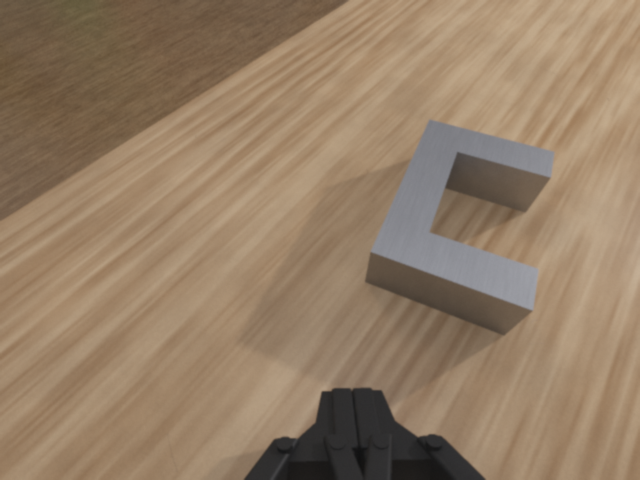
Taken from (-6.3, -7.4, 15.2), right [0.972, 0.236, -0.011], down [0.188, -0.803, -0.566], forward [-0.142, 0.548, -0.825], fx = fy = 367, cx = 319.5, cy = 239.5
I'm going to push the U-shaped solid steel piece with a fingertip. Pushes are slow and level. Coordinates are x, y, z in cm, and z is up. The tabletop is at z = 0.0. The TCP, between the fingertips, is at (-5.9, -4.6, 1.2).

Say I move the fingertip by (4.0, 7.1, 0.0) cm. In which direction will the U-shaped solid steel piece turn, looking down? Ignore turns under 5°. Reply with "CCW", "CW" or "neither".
CCW

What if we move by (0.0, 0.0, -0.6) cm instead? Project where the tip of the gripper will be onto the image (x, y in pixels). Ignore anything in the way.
(350, 406)

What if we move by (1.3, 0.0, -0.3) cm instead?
(387, 414)
